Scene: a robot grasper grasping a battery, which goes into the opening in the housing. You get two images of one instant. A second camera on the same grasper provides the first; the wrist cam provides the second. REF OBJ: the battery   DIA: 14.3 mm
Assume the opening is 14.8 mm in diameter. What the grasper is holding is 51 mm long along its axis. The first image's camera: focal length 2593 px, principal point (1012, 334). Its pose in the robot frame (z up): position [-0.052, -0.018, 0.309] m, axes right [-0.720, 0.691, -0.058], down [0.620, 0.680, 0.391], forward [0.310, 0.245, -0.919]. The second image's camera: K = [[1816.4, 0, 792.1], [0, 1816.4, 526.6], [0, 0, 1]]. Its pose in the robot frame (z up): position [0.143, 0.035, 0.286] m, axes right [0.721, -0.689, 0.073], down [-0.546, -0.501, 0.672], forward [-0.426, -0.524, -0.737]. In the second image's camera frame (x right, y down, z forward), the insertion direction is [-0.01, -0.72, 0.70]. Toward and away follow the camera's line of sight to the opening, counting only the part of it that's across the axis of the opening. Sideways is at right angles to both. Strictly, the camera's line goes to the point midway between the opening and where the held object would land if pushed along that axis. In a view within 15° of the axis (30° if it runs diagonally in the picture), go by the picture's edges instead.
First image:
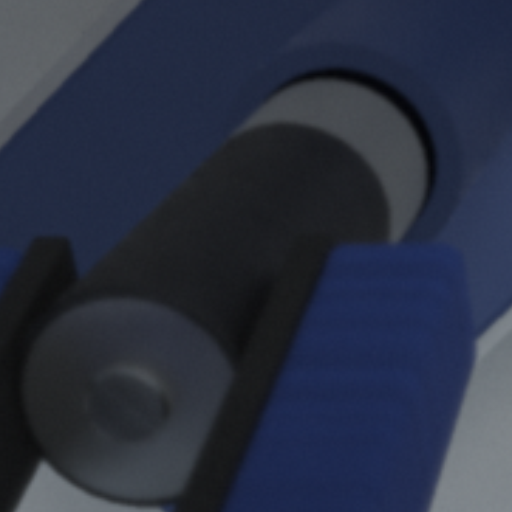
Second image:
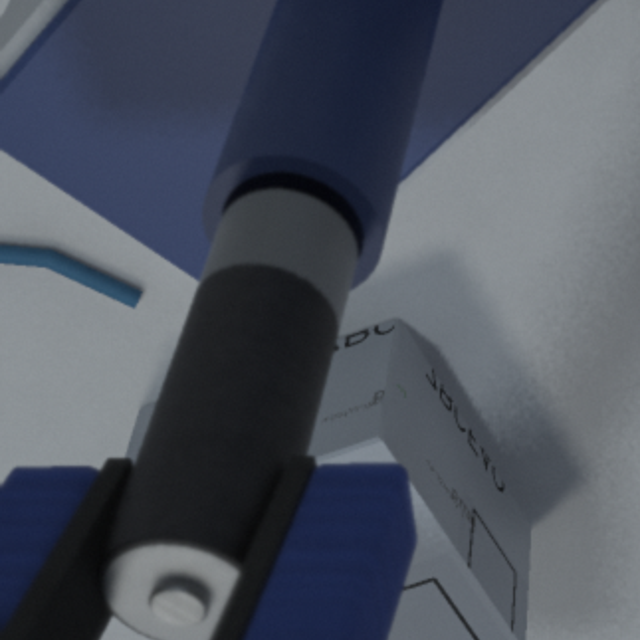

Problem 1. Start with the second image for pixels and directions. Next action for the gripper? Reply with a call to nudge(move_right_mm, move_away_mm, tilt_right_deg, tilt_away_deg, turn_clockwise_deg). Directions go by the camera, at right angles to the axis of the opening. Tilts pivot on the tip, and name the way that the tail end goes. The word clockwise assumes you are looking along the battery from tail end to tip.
nudge(0.0, 0.0, 0, 0, 0)
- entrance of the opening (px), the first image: (342, 159)
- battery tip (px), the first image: (334, 167)
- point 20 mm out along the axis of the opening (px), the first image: (275, 234)
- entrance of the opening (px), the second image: (293, 230)
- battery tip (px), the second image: (289, 243)
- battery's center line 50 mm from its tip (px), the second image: (181, 597)
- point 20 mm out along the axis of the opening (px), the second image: (256, 352)
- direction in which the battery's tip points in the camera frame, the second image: [-0.01, -0.71, 0.70]
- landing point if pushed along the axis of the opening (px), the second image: (293, 229)
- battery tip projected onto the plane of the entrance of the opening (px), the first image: (342, 159)

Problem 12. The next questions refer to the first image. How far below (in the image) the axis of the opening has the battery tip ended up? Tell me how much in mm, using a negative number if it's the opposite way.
0.0
